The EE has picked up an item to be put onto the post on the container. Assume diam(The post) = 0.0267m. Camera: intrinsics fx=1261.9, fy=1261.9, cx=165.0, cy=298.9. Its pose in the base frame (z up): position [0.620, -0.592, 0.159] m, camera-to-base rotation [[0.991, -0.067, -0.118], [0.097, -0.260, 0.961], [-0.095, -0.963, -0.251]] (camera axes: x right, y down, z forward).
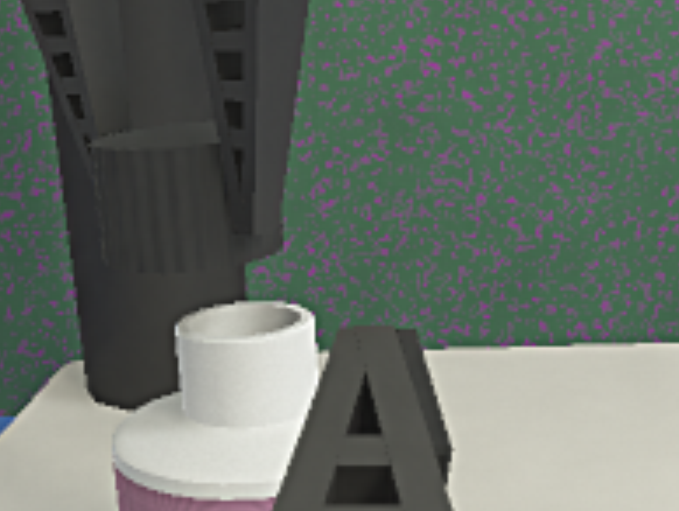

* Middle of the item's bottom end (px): (193, 251)
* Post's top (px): (244, 320)
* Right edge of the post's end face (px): (310, 314)
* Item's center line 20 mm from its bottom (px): (183, 146)
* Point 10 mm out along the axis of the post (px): (239, 269)
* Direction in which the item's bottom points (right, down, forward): [0.09, 0.96, 0.25]
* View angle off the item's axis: 78°
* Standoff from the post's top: 14 mm
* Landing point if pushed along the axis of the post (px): (199, 321)
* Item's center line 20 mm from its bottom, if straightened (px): (183, 146)
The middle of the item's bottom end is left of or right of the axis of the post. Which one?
Left
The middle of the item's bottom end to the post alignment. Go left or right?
Right
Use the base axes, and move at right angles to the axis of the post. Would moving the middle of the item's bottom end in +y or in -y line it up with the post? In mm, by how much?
Can't tell exactly from this view: probably between 5 mm -y and 6 mm +y. A closer look or another angle would help.
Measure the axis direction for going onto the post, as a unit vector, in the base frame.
[0.00, 0.00, -1.00]
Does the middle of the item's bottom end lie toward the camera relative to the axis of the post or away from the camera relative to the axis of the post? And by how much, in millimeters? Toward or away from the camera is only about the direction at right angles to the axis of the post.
Unclear from this view: somewhere between 3 mm toward and 8 mm away. A closer look or another angle would help.
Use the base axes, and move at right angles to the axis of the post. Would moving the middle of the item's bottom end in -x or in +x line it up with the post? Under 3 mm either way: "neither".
+x
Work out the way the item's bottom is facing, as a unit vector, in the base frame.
[0.00, 0.00, -1.00]
